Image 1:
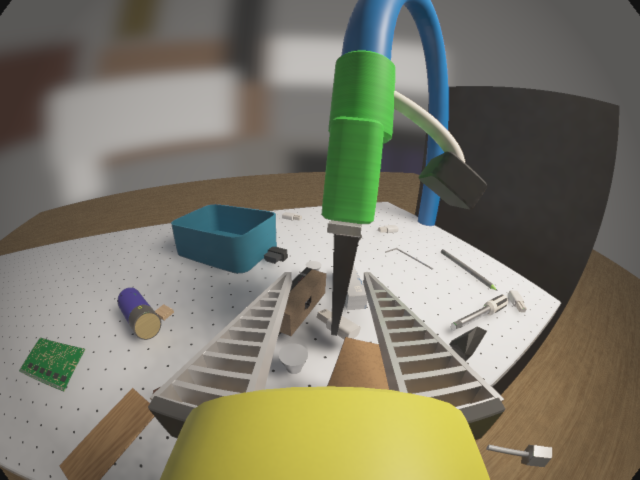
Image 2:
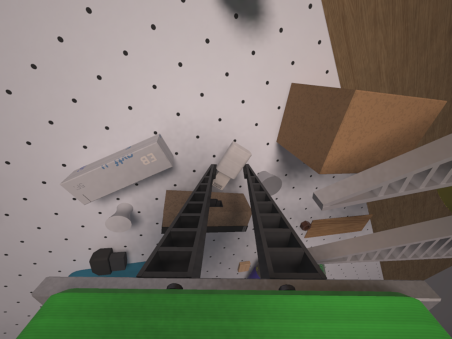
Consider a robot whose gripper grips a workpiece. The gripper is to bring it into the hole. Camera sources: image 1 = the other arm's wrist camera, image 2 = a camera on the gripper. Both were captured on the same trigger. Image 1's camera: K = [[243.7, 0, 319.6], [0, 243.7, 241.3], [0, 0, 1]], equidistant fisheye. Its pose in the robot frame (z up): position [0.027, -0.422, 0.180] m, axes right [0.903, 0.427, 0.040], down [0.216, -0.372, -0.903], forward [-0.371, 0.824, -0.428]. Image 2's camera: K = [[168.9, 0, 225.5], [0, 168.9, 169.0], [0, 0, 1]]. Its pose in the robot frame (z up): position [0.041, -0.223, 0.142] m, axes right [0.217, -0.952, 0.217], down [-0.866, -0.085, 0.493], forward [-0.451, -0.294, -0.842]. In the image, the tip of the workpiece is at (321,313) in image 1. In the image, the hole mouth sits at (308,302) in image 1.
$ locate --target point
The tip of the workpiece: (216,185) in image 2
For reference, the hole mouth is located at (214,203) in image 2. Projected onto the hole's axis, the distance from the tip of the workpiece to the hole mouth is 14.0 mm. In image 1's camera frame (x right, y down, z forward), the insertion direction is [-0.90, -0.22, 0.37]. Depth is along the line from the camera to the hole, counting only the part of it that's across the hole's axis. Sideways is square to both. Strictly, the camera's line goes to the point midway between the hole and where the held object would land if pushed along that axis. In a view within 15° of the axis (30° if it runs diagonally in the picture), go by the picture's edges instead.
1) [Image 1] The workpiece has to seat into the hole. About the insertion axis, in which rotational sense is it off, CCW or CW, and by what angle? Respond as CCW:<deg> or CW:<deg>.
CW:14
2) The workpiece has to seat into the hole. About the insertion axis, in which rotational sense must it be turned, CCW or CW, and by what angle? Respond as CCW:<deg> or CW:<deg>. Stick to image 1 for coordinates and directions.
CCW:14
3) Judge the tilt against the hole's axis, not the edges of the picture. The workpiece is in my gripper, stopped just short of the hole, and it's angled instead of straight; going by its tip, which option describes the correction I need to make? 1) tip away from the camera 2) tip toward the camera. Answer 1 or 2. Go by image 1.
2
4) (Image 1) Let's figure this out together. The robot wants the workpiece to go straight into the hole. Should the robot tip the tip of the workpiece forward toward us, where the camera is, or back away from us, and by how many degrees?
Forward toward us, 15 degrees.
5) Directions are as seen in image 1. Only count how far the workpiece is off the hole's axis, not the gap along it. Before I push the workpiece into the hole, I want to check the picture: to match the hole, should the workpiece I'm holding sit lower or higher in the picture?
higher
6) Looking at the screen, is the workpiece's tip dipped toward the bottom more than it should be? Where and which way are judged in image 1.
No
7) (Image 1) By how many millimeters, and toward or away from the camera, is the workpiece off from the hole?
5 mm away from the camera.
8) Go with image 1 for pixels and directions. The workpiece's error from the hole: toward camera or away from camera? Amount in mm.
Away from camera, 5 mm.
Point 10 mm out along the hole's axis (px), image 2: (216,194)
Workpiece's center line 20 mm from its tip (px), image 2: (228,168)
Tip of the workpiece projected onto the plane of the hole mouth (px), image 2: (213,198)
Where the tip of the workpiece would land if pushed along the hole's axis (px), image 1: (308,308)
